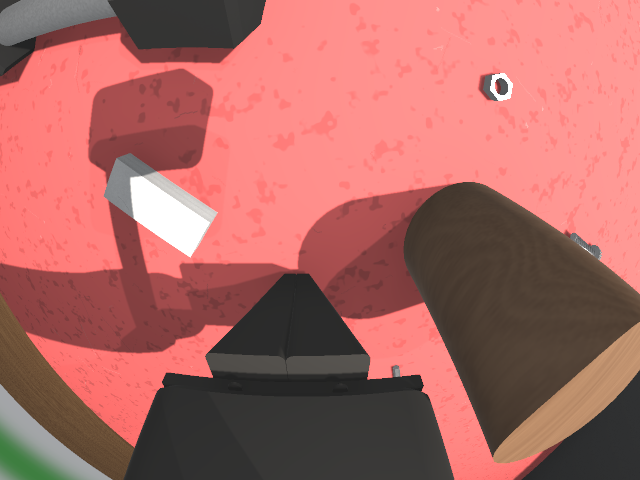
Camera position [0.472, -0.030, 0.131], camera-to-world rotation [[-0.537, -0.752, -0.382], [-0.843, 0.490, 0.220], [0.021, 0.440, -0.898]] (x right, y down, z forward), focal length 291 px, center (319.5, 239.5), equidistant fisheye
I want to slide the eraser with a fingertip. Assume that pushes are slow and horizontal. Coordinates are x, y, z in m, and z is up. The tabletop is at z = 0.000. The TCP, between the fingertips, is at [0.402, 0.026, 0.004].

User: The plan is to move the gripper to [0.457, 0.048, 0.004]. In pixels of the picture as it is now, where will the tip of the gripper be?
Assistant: [199, 228]

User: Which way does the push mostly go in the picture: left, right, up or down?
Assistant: left

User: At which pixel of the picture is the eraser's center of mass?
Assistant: [157, 203]

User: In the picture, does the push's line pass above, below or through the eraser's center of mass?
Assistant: Through it

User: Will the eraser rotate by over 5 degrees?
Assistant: No

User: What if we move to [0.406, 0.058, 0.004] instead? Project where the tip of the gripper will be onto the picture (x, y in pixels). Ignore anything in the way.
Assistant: [247, 304]
